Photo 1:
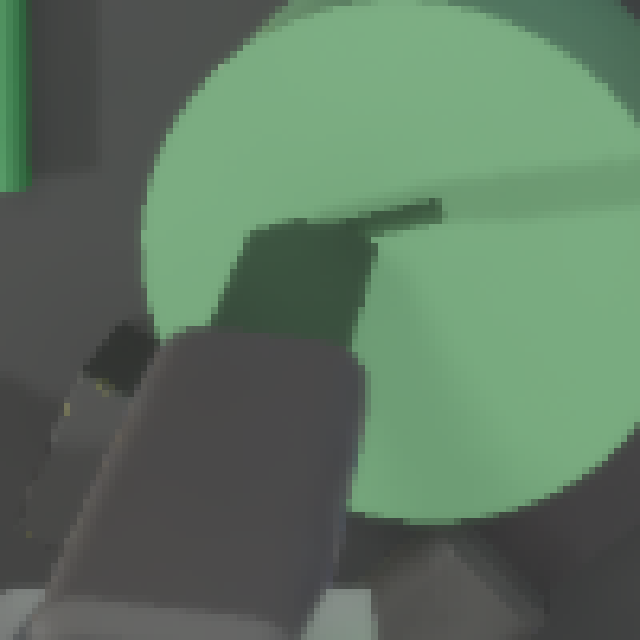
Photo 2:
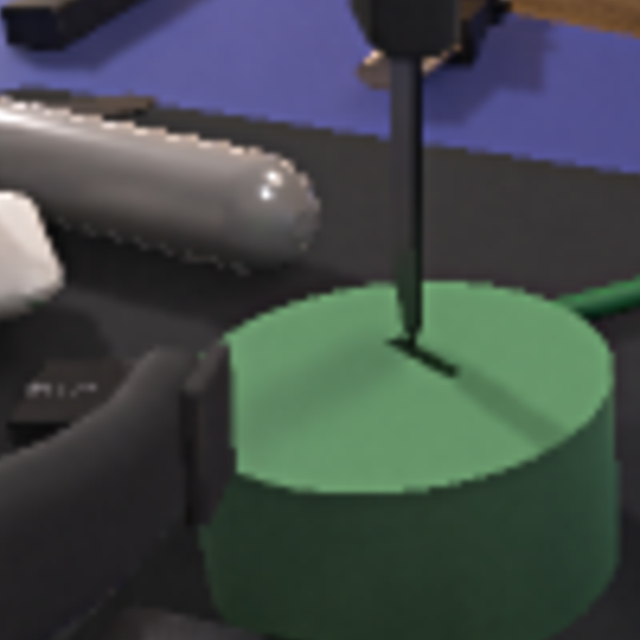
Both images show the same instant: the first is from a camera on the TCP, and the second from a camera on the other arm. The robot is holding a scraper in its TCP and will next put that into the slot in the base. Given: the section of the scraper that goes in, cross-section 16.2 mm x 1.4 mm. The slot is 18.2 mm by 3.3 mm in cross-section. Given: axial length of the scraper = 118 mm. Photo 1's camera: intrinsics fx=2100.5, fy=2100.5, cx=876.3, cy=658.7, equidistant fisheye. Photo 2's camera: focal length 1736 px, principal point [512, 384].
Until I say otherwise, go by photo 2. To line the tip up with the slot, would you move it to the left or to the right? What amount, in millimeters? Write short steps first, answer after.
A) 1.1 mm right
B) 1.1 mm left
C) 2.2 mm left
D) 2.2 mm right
Tip at [408, 336], slot at [423, 356]
Gap along the axis ≈ 0.5 mm
Pushed straight in, it lands at [408, 339]
Its miss has a component of 12.9 px to the left
Scale that way ≈ 5.83 px/mm
Offset = 12.9 / 5.83 = 2.2 mm
Answer: D
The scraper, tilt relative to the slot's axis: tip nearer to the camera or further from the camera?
Further
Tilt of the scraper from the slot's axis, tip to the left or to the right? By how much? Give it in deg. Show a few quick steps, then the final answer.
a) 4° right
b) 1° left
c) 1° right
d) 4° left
Tip at [408, 336]
50 mm back along its center line: [404, 70]
If it were straight, that would be at [380, 58]
The difference has a component of 23.0 px to the right
At about 6.34 px/mm, that's 23.0 / 6.34 = 3.6 mm
Its tail end leans asin(3.6 / 50) = 4° that way, so its tip points to the left
Answer: d
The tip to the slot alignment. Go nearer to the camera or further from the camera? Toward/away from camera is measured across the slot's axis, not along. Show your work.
Photo 2: tip at [408, 336], slot at [423, 356]
Photo 1: tip at [320, 223], slot at [375, 224]
Let g be the gap along the axis, d the offset away from photo 2's camera, and s the offset to the right in photo 2
s ≈ -2.2 mm
In photo 2 it looks 3.7 mm out along the axis: 0.88 g + 0.47 d = 3.7
In photo 1 it looks -6.2 mm across the axis (right is positive): -0.97 d - 0.23 s = -6.2
Solving: g = 0.5 mm, d = 6.9 mm
Answer: Nearer
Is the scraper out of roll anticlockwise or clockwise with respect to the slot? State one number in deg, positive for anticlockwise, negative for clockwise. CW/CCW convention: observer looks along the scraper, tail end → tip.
-23
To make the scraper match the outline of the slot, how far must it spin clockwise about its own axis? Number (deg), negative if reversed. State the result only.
-23
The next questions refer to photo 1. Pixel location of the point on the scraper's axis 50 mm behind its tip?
[268, 368]
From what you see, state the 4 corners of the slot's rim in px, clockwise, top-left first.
[306, 227], [439, 197], [446, 221], [313, 251]
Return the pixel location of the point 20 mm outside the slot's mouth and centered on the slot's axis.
[340, 281]
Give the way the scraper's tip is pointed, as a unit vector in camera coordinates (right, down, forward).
[-0.13, -0.50, 0.86]
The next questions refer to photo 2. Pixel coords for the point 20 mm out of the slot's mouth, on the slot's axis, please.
[412, 249]
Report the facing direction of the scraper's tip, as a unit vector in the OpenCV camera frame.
[-0.02, 0.82, 0.57]
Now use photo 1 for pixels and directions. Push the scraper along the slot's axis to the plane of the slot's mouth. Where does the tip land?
[321, 221]
